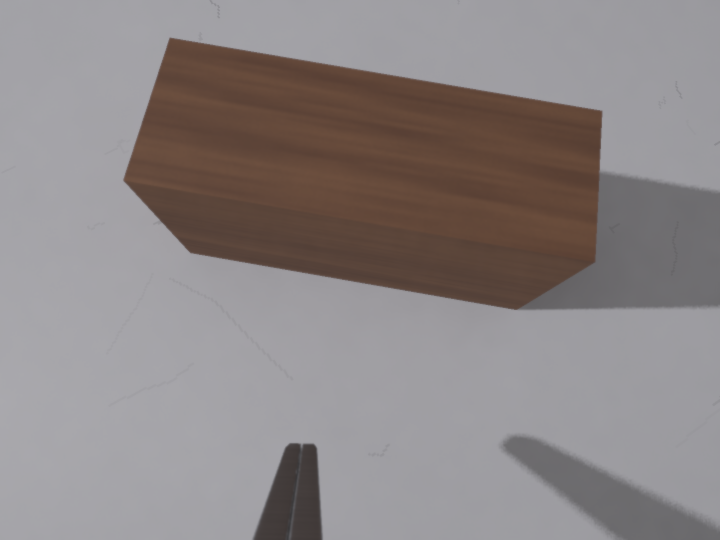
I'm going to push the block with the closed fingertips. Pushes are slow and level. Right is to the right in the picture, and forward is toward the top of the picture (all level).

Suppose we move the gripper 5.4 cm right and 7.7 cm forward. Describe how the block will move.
It slides, and turns counterclockwise by about 30° (seen from above).

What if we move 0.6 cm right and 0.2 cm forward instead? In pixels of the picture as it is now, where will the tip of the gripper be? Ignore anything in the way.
[327, 442]

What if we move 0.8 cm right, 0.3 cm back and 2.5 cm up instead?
[340, 481]
